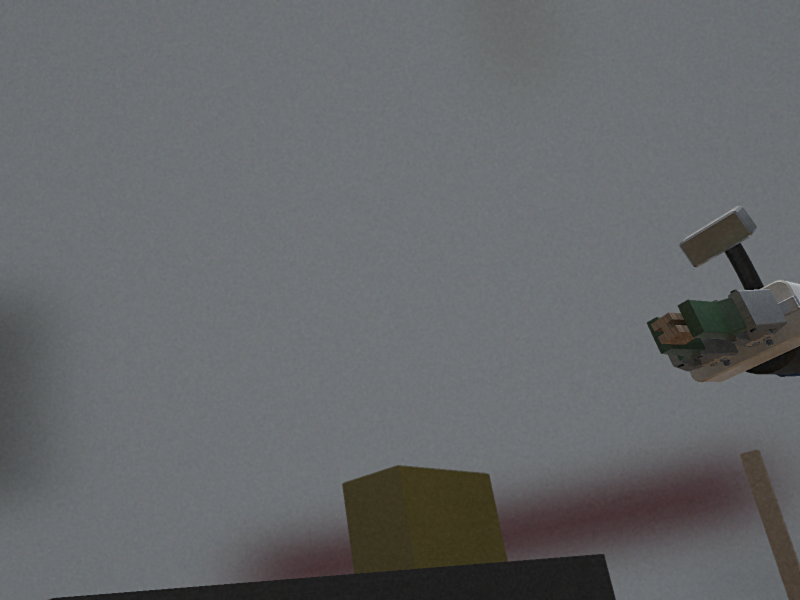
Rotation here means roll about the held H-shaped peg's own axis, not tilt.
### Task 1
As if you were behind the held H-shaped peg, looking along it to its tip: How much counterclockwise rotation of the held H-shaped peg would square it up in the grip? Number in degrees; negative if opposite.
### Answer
+4.9
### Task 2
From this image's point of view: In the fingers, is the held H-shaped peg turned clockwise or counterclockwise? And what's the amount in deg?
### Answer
counterclockwise, 4.9°
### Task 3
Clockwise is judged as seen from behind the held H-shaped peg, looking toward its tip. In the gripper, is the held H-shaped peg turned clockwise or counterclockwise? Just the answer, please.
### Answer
clockwise
